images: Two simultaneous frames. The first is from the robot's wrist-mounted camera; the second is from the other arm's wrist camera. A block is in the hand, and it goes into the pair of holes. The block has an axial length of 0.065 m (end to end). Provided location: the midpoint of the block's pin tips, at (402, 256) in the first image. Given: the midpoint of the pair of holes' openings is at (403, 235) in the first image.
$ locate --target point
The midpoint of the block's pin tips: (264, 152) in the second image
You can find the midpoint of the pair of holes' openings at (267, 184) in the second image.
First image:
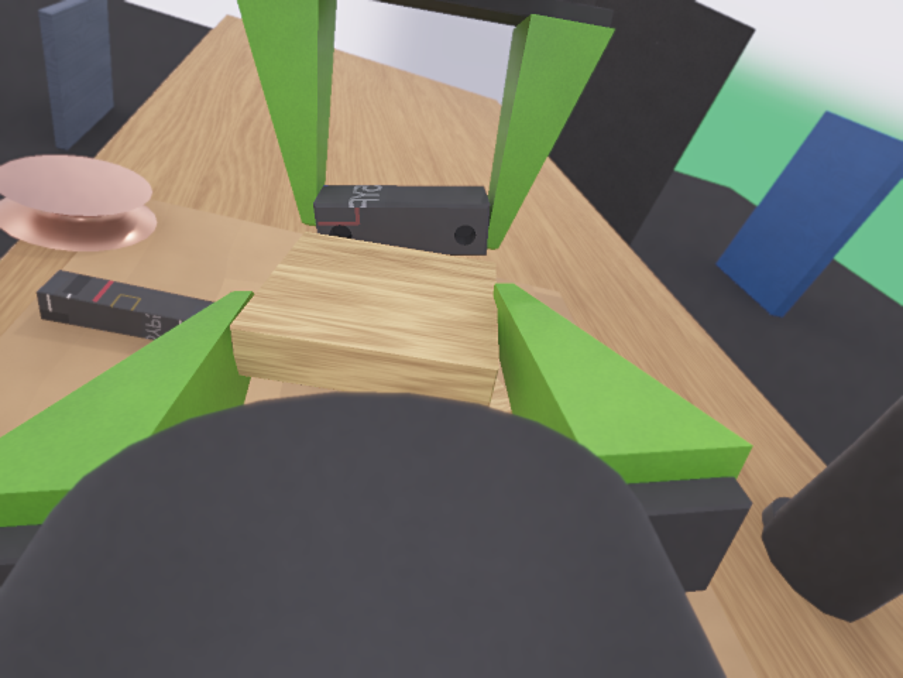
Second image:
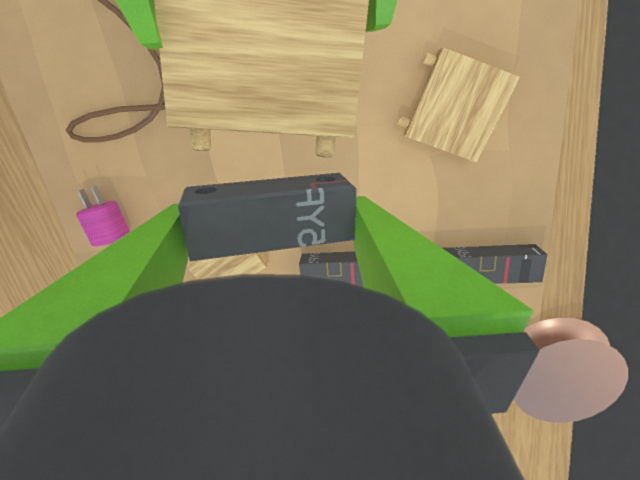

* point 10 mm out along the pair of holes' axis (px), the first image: (402, 246)
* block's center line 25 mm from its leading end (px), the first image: (390, 290)
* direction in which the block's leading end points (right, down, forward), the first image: [0.06, -0.55, 0.83]
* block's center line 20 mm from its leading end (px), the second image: (264, 93)
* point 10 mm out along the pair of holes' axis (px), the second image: (265, 157)
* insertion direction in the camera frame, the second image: [0.03, 0.90, 0.44]
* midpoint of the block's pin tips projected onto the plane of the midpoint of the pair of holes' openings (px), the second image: (267, 182)
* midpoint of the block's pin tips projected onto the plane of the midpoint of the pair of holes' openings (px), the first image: (403, 243)
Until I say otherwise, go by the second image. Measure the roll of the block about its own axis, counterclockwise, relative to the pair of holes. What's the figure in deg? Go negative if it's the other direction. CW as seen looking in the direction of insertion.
-7
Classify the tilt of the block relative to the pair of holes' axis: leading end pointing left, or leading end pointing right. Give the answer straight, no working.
left
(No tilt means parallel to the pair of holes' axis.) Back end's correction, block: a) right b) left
b
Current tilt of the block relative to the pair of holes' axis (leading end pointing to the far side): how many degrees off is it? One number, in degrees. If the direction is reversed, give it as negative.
0
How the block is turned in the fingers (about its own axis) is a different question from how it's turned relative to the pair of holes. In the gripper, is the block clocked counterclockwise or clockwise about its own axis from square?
clockwise
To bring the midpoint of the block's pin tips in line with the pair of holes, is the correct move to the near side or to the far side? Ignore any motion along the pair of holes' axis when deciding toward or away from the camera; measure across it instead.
near side
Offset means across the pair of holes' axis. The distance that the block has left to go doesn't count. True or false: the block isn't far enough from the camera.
False
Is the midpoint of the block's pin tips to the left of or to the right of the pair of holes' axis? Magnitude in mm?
0.2 mm left
